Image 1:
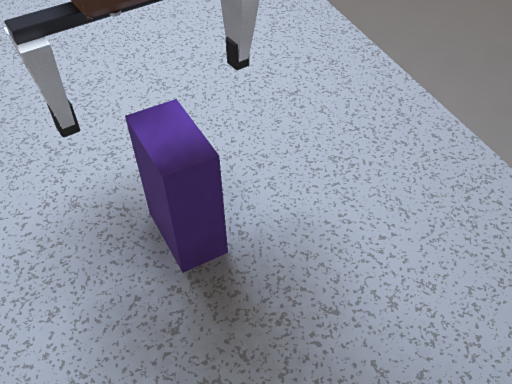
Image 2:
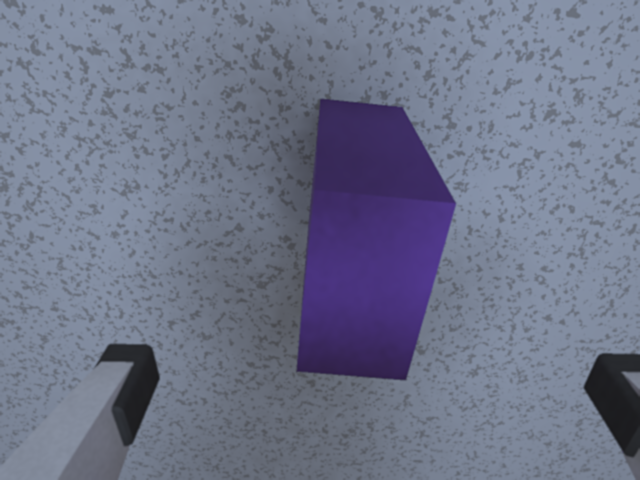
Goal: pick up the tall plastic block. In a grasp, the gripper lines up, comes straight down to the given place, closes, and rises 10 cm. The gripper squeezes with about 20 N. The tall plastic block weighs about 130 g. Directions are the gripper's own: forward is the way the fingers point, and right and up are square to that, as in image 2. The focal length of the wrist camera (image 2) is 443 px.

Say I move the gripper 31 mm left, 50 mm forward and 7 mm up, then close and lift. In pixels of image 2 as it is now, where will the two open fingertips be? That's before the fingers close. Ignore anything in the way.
(105, 214) and (402, 219)

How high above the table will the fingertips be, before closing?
59 mm

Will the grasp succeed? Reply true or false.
false

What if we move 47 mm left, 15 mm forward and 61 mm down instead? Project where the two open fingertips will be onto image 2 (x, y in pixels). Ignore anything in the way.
(53, 467) and (339, 473)

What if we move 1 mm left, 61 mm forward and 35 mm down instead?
(227, 304) and (467, 309)

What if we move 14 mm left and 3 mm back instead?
(80, 371) and (523, 380)

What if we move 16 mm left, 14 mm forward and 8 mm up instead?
(97, 285) and (491, 293)
